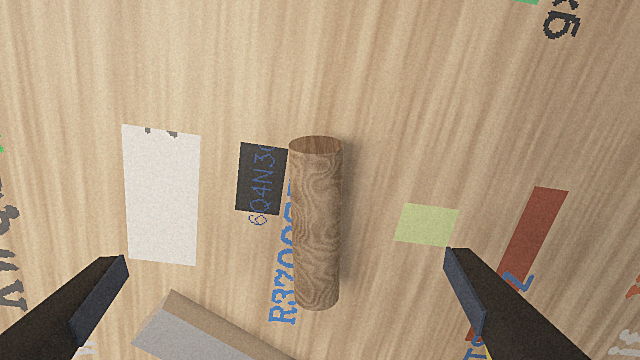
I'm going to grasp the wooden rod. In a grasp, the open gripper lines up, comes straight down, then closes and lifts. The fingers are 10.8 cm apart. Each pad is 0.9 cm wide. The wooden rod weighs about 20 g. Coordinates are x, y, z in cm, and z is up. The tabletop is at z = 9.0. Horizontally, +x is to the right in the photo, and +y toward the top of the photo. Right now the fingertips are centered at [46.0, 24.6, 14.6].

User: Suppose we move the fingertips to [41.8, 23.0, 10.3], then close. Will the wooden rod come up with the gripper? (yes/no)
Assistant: no

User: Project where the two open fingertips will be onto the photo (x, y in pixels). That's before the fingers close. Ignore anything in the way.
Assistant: [83, 235] and [319, 229]
